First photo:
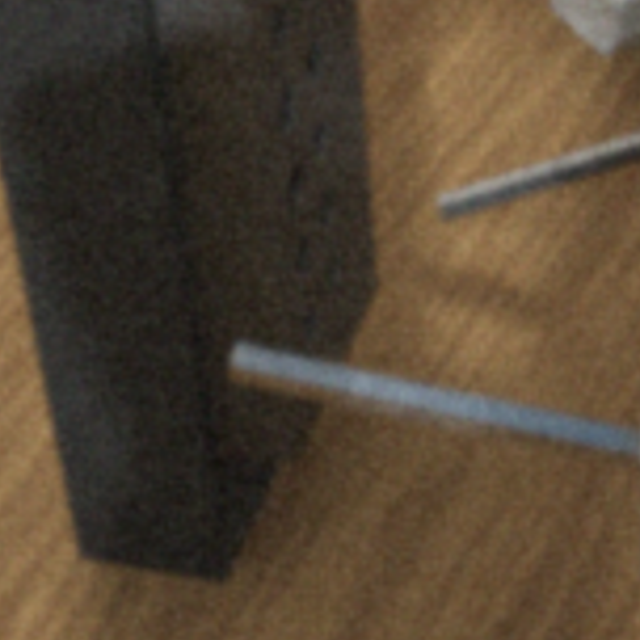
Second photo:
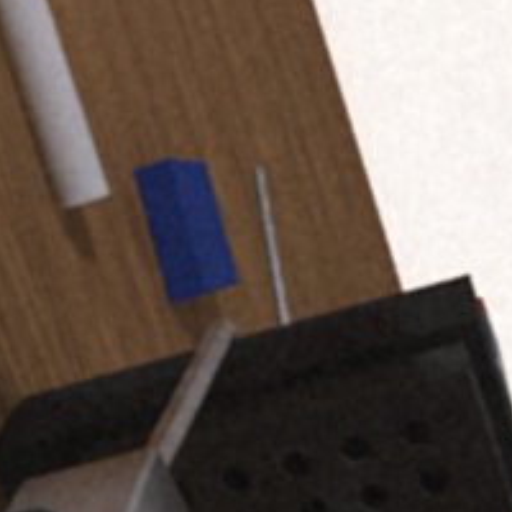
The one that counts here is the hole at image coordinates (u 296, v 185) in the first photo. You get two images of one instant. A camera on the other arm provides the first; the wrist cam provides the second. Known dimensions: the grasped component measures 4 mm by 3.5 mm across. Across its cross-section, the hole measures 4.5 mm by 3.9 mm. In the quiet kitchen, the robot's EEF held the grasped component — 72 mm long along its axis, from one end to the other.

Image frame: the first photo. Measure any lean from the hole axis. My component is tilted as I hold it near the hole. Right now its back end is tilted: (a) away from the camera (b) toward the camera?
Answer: a
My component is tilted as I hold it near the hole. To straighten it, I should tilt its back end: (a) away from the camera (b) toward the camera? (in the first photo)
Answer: b
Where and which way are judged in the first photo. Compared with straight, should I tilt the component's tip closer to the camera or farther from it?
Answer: Farther from the camera.
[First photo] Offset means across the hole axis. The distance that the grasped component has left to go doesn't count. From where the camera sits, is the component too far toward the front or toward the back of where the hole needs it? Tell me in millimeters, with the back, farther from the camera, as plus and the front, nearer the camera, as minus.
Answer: -17.6 mm
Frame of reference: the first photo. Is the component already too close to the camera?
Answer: Yes
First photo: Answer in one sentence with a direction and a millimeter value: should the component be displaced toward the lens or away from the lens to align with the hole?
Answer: It should be displaced 17.6 mm away from the lens.
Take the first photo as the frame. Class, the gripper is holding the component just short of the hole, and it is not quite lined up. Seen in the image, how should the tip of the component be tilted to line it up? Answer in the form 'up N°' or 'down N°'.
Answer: down 4°
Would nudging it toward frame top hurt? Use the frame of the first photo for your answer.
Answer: No
